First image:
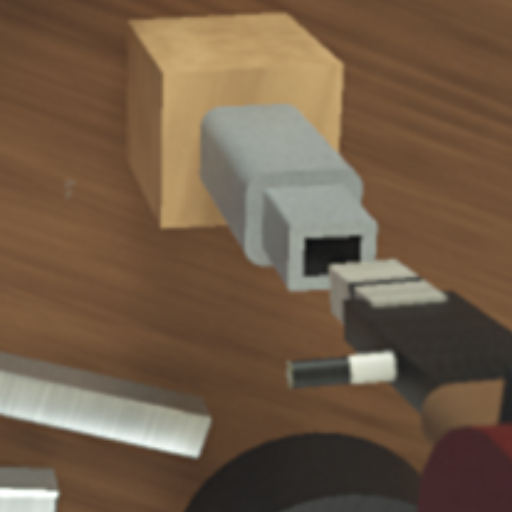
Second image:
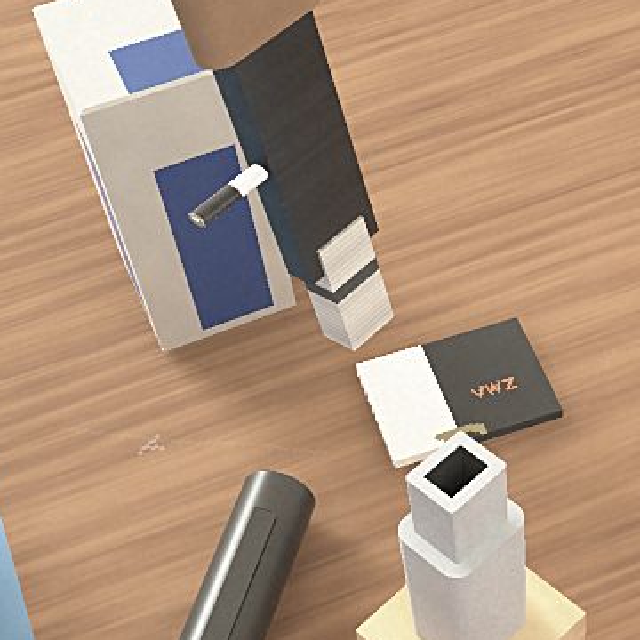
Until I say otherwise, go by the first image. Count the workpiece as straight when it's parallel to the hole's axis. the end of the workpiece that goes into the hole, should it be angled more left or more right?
left
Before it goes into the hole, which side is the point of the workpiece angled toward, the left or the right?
It's angled toward the right.
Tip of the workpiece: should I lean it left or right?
Left.
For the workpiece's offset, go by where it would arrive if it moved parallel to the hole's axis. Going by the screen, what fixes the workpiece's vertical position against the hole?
Bring it lower
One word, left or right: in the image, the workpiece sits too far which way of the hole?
left
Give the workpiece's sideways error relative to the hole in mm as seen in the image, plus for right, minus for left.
-5 mm
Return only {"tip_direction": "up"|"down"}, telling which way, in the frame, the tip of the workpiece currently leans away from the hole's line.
{"tip_direction": "down"}
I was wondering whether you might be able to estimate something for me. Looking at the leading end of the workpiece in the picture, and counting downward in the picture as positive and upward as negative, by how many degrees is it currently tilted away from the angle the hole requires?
+10°
